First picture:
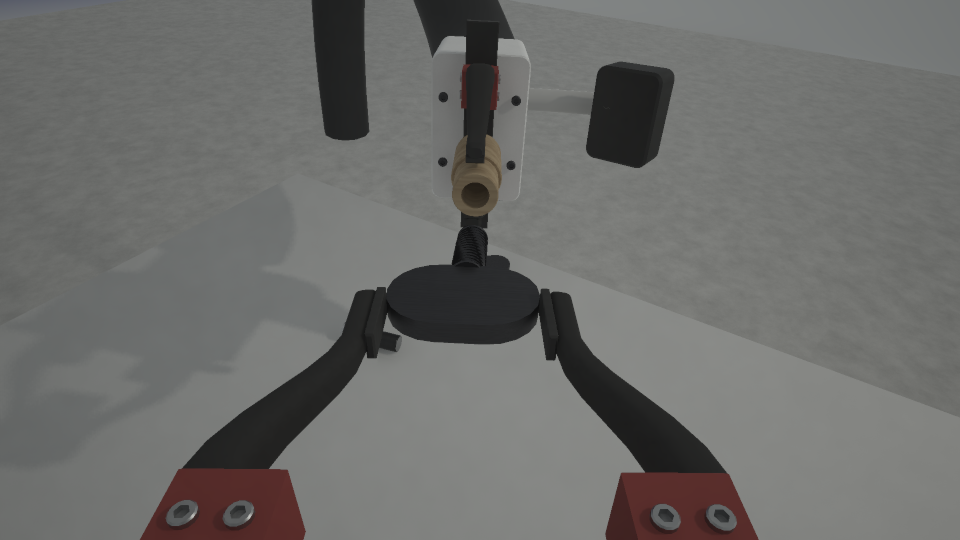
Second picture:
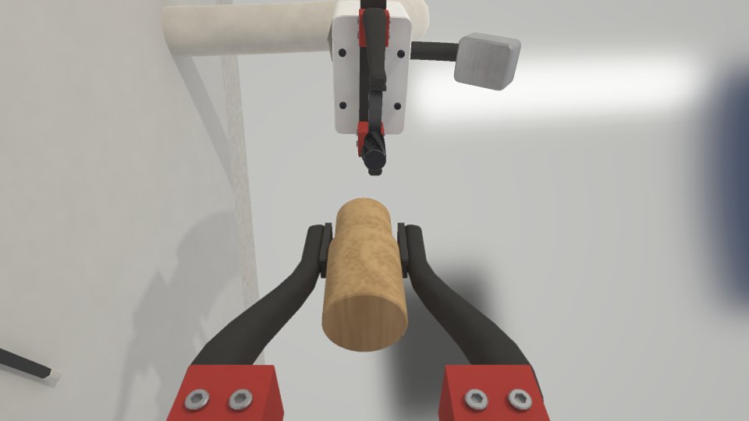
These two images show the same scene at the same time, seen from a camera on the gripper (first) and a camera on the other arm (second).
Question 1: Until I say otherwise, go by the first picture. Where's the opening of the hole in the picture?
(475, 195)
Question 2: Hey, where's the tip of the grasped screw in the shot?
(472, 238)
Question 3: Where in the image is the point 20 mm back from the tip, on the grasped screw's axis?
(467, 270)
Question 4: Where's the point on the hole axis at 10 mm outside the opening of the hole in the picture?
(474, 206)
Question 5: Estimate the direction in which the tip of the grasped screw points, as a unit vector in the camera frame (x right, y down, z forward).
[0.06, -0.53, 0.85]
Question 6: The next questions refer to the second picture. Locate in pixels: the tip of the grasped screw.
(374, 160)
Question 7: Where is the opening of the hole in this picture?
(363, 220)
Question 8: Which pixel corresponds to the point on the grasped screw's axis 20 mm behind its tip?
(374, 142)
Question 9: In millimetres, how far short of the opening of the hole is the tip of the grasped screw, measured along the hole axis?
44.6 mm
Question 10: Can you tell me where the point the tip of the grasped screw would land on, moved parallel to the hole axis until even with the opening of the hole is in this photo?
(378, 219)
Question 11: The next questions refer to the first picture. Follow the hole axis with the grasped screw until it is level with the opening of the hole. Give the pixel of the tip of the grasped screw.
(476, 183)
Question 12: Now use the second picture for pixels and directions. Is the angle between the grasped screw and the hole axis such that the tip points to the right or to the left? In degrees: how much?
1.1° left
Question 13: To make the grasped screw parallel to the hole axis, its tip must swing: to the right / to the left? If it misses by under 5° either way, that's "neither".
neither
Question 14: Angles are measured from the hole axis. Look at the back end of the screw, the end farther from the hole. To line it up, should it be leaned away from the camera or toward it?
Toward it
